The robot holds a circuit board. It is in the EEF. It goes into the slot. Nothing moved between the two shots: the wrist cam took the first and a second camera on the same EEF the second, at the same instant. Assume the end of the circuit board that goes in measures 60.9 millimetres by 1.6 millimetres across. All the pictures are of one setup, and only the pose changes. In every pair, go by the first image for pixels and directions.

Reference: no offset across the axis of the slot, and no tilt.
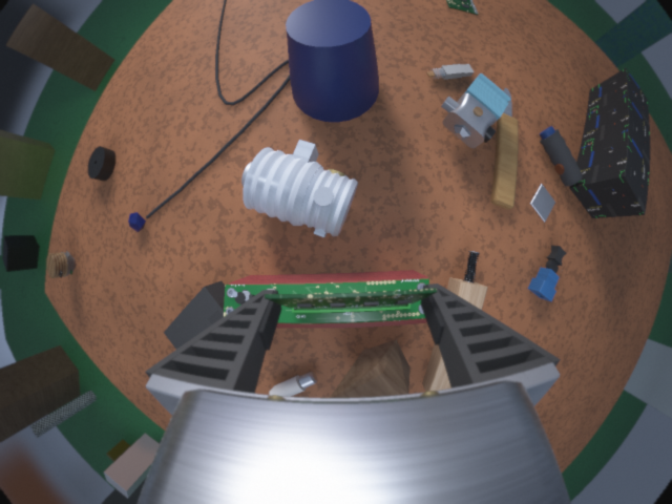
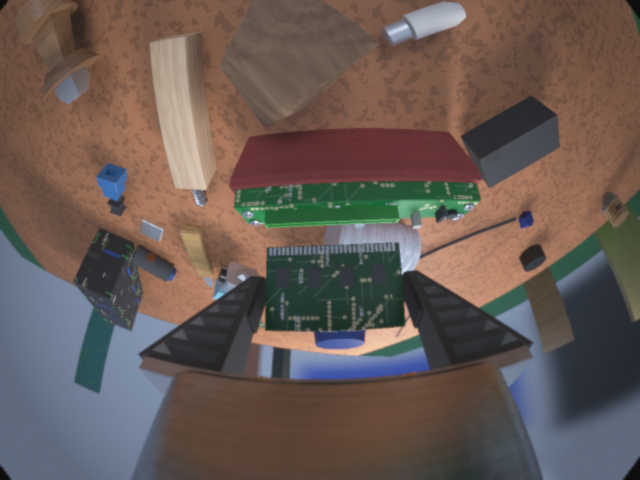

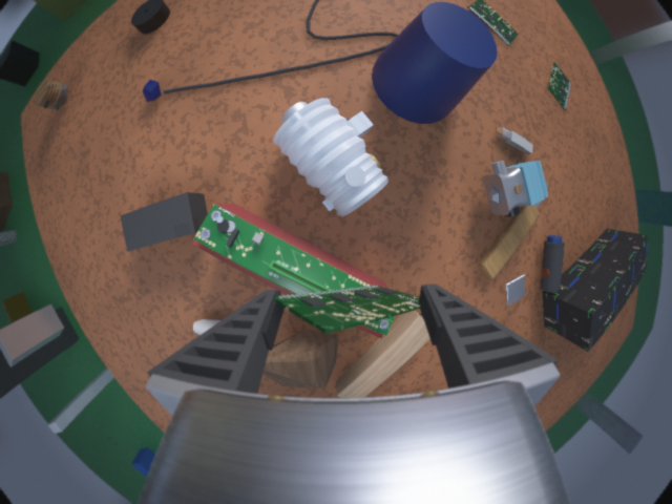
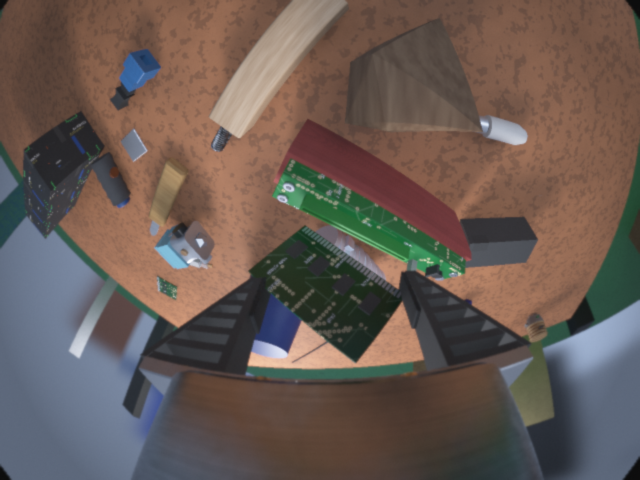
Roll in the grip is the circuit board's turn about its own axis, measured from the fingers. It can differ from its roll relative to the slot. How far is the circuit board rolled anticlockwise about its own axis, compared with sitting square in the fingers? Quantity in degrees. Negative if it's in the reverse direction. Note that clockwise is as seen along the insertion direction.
-8
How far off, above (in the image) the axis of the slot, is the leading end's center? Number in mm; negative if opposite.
0
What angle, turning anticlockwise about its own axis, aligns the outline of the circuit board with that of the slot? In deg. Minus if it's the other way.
-28
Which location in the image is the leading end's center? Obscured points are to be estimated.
(331, 292)
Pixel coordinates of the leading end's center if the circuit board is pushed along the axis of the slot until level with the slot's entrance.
(326, 291)
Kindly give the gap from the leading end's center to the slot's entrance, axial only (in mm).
12

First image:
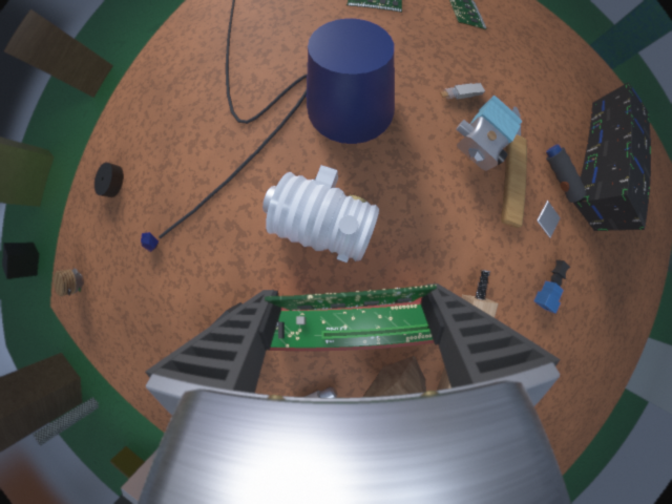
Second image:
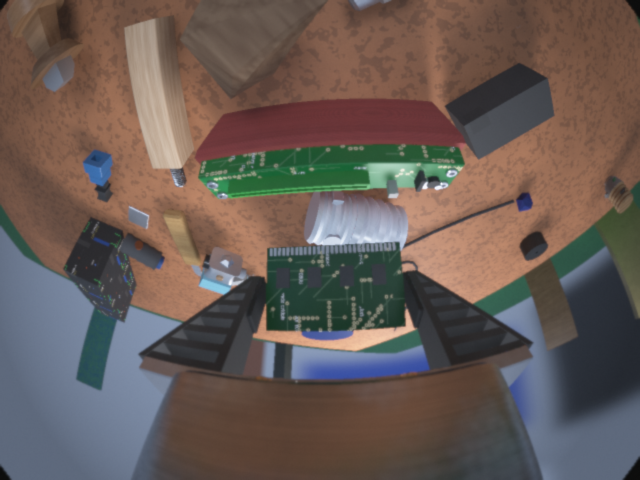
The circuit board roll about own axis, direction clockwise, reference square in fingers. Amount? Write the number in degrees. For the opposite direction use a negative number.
-2
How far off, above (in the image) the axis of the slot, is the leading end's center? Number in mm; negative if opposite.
+13
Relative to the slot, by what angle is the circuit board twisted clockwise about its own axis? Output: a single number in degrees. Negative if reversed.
-1
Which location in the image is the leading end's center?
(351, 305)
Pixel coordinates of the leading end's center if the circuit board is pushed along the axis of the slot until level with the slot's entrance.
(351, 309)
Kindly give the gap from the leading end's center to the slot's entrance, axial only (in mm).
21
